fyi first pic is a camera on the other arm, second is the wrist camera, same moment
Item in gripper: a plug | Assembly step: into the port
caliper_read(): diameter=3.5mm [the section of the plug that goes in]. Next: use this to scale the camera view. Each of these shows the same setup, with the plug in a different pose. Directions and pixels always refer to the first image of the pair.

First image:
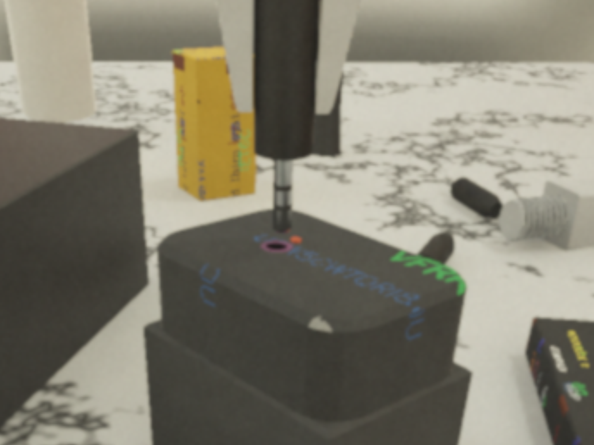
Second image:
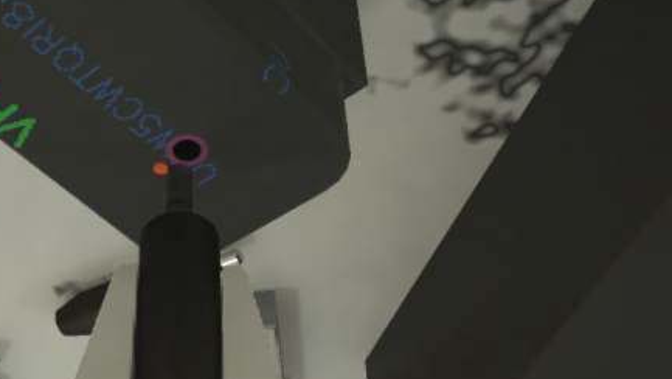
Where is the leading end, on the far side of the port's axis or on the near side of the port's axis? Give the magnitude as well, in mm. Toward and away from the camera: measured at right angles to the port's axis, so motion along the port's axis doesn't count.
1.5 mm to the far side
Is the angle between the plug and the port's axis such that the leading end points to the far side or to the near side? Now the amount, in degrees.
3° to the far side

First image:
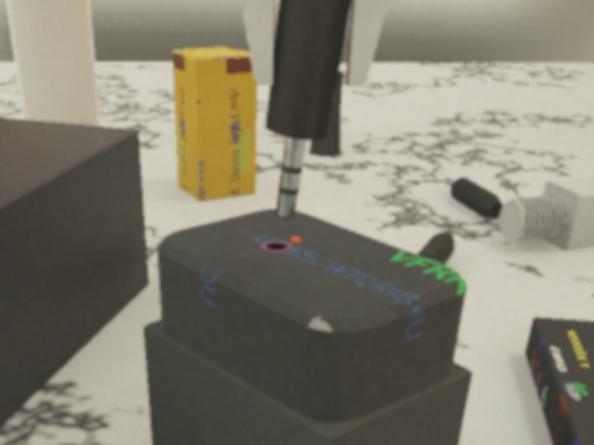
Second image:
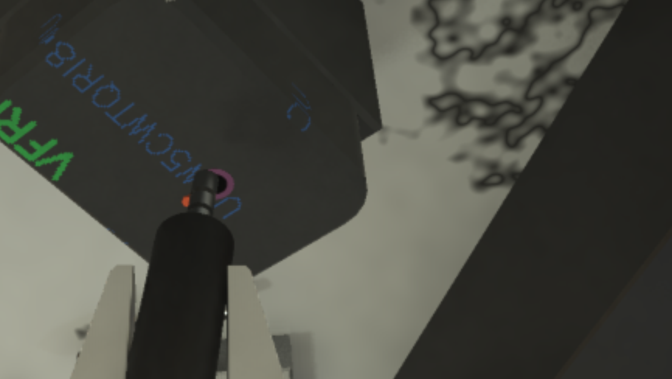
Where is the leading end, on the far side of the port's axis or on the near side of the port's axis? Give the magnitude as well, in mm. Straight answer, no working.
8.1 mm to the near side
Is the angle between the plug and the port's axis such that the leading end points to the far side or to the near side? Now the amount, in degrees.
2° to the far side

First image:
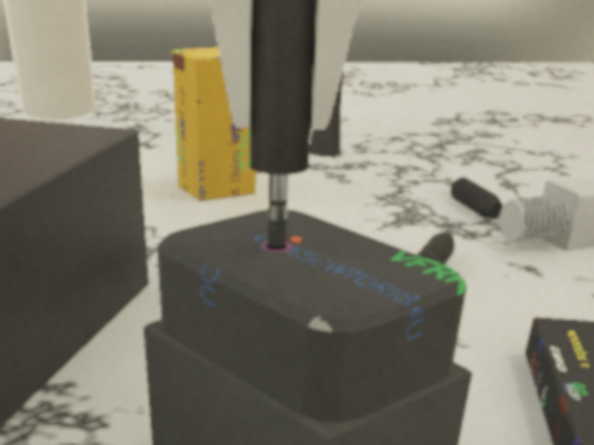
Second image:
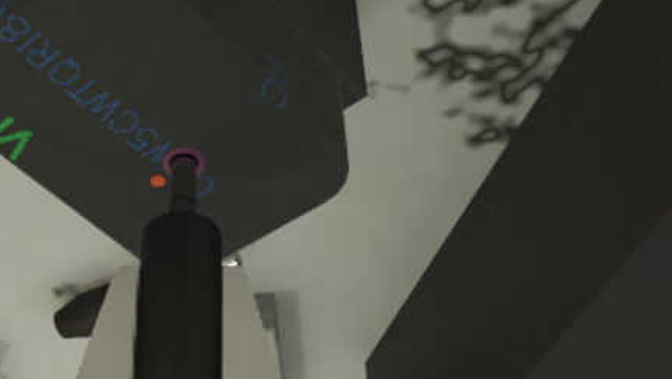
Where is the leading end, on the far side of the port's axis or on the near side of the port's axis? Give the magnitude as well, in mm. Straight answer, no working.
0.0 mm
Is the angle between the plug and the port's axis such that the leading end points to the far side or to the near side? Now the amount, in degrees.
0°

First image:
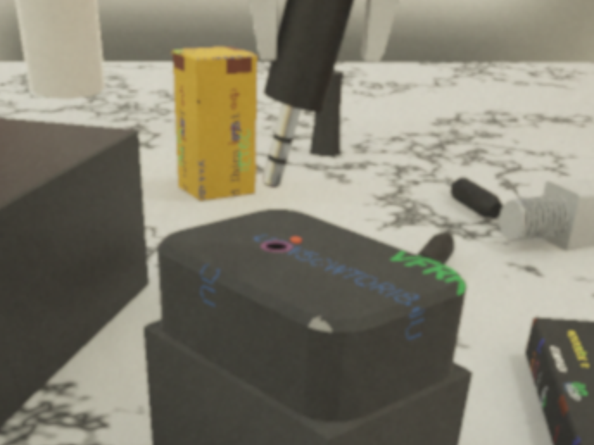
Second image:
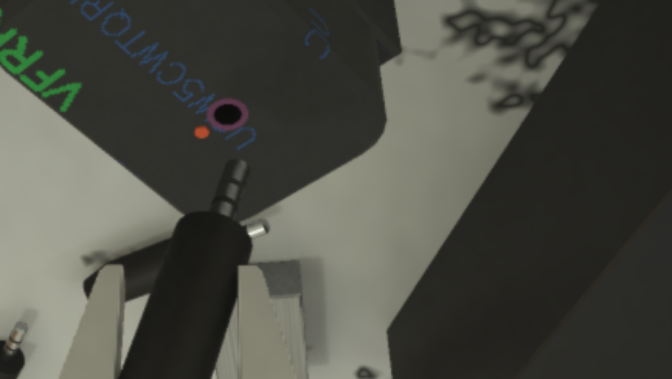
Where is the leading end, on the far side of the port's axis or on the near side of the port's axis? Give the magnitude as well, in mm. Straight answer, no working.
0.6 mm to the near side
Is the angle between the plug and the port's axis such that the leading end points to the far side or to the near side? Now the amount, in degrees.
1° to the near side

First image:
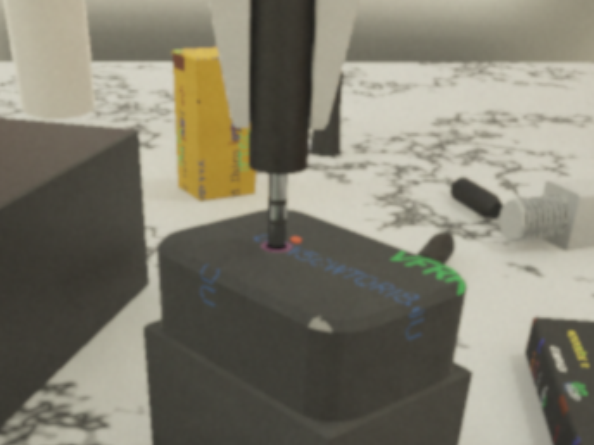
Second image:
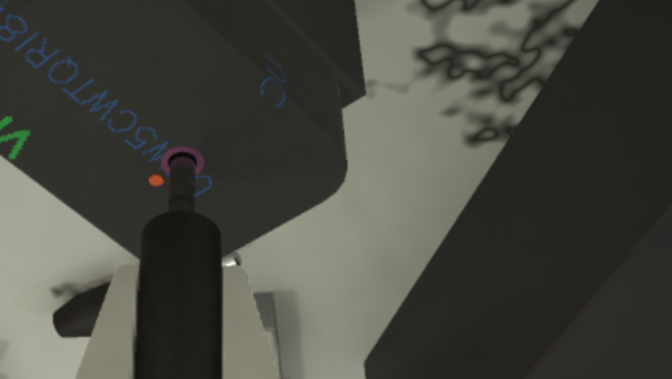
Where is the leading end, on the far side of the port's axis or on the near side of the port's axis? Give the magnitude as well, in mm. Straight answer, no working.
0.1 mm to the far side
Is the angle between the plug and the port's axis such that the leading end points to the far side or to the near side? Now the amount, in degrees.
0°
